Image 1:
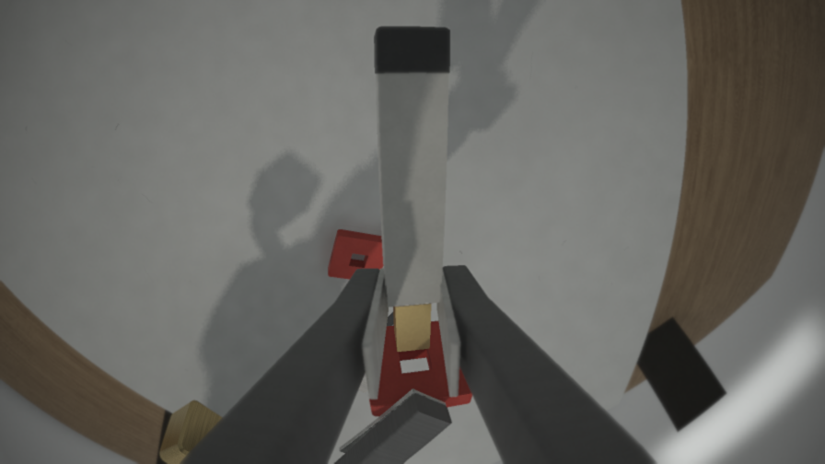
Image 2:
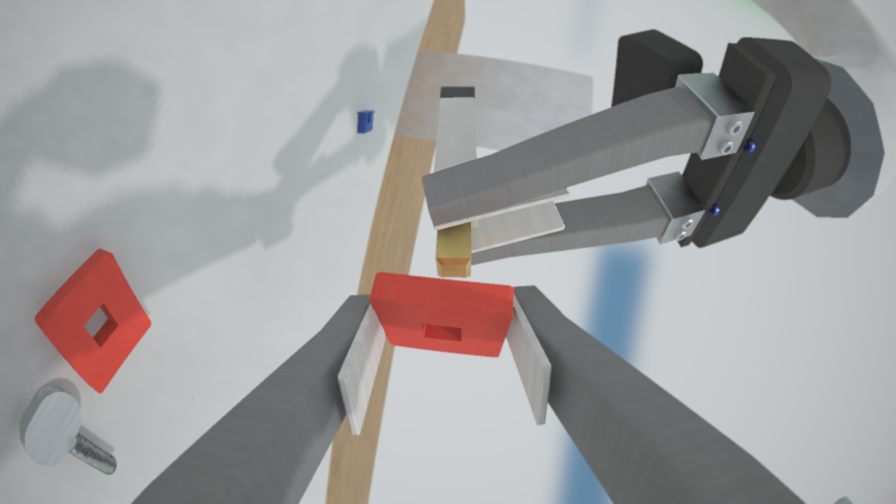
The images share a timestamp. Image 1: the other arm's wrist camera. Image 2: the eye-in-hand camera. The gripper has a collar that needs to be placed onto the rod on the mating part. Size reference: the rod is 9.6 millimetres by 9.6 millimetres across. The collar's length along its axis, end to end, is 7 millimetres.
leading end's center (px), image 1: (415, 359)
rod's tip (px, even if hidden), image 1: (411, 342)
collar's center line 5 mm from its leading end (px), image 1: (414, 367)
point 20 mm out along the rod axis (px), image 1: (411, 381)
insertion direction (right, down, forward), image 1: [0.00, -0.89, -0.46]
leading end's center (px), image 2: (445, 308)
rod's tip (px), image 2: (453, 271)
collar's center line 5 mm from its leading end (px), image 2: (443, 325)
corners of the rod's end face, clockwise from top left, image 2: (440, 264), (466, 265), (466, 277), (441, 277)
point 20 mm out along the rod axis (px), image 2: (451, 340)
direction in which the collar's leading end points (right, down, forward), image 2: [0.13, -0.83, 0.54]
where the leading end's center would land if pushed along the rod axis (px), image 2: (446, 274)
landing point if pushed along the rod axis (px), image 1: (415, 337)

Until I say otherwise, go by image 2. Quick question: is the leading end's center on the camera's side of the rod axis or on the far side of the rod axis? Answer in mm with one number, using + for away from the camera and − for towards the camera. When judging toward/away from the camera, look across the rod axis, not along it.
2

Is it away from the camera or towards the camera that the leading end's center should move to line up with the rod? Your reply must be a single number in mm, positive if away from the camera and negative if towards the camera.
-2

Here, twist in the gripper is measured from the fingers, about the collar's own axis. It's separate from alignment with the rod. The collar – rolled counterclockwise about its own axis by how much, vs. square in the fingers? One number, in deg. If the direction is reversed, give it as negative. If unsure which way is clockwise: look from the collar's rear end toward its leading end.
0

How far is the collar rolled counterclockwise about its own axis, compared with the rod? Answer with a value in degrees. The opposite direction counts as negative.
-1

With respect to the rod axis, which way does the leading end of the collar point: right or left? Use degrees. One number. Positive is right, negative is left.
6

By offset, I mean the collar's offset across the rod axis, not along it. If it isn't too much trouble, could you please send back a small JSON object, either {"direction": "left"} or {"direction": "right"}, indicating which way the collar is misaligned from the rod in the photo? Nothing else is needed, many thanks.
{"direction": "left"}

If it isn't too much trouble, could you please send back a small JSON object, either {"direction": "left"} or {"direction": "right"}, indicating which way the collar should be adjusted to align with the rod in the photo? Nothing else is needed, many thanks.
{"direction": "right"}

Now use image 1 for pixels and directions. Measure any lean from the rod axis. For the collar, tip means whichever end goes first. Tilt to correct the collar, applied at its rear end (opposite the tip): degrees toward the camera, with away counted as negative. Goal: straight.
6°

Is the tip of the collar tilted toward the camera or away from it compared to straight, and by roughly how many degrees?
Toward the camera, 6°

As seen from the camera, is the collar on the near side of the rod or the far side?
far
